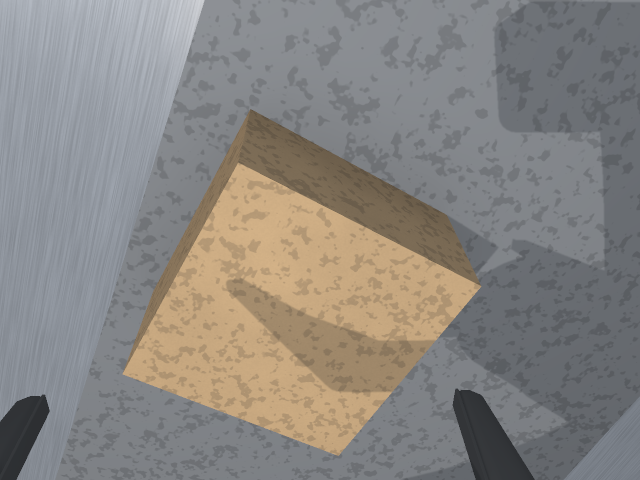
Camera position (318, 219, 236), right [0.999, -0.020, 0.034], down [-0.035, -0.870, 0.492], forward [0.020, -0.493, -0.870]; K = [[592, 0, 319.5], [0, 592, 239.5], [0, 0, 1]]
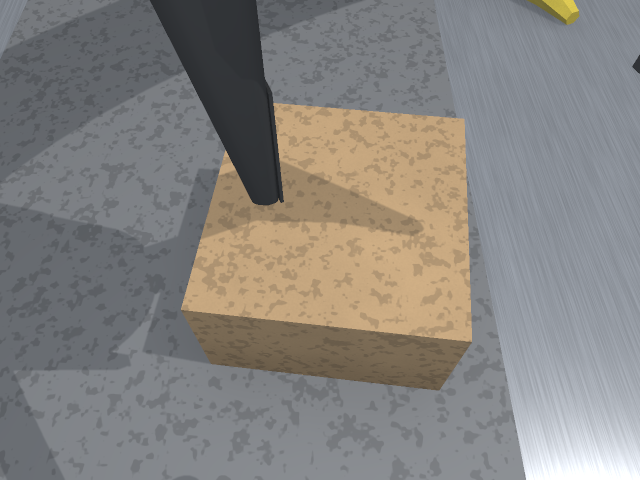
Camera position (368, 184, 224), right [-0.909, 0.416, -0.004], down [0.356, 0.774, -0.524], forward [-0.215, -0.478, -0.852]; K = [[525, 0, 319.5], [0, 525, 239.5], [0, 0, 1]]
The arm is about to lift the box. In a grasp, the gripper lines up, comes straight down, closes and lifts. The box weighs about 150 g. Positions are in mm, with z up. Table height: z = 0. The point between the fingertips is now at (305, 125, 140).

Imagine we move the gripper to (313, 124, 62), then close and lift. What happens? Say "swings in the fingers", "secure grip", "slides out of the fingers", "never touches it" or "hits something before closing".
never touches it

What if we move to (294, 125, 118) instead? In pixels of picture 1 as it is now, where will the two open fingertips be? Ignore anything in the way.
(36, 341) and (392, 337)

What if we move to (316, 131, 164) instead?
(48, 476) and (546, 466)

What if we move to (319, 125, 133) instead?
(120, 379) and (507, 374)

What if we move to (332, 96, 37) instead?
(229, 262) and (454, 261)

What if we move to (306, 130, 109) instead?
(89, 299) and (430, 297)
